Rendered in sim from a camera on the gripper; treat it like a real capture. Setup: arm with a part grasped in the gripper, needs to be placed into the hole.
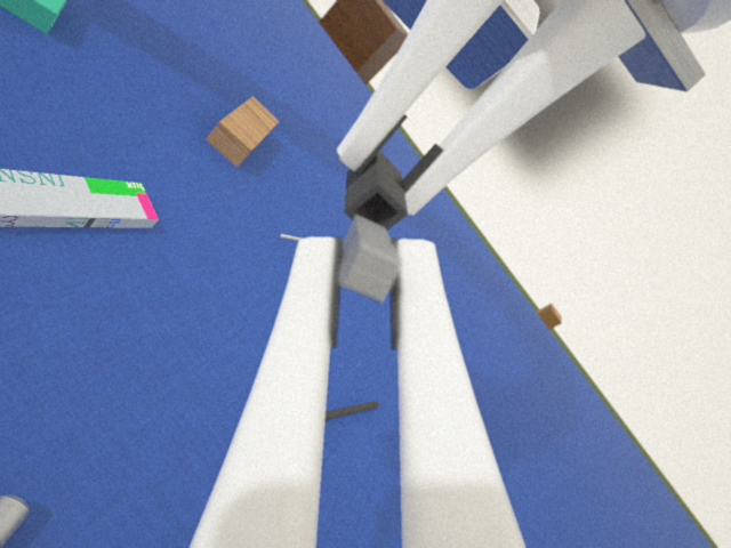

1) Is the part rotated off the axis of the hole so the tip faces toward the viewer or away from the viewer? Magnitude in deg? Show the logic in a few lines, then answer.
If it were straight, the part would be seen about 32° from end-on
It's seen about 10° from end-on
Its back end leans 32 - 10 = 22° toward the viewer, so its tip points away from the viewer
Answer: away, 22°

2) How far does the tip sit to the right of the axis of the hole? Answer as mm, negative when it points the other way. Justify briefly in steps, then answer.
Tip at (363, 235), hole at (376, 213)
Gap along the axis ≈ 12.8 mm
Pushed straight in, it lands at (363, 208)
Its miss has a component of 12.3 px to the left
Scale that way ≈ 4.02 px/mm
Offset = 12.3 / 4.02 = 3.1 mm
Answer: -3.1

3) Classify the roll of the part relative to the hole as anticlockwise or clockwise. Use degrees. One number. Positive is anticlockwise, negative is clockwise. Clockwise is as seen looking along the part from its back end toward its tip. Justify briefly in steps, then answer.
Across its tip, its midline runs from (351, 229) to (376, 241)
Matched to the hole, that would run from (354, 225) to (372, 245)
So it's rolled about 22° anticlockwise
Answer: 22

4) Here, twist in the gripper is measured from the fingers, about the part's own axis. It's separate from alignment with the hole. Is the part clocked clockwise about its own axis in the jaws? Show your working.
Across its tip, its midline runs from (351, 229) to (376, 241)
Square in the fingers, that would run from (349, 235) to (377, 235)
So it's rolled about 24° clockwise
Answer: yes

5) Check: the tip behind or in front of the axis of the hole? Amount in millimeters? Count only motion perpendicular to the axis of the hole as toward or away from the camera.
in front, 1.5 mm

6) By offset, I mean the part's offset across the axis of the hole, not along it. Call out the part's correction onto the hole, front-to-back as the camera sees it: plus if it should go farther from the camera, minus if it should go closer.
+1.5 mm

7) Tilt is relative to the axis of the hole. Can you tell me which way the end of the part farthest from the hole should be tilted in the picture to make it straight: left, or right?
Left

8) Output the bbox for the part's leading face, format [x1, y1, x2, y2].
[345, 217, 382, 253]

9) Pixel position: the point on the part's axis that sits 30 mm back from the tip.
(369, 266)

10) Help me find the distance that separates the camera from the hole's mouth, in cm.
11.2 cm

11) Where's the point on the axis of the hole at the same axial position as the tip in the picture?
(377, 240)

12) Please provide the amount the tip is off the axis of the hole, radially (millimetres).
3.4 mm

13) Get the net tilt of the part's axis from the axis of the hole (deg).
22°
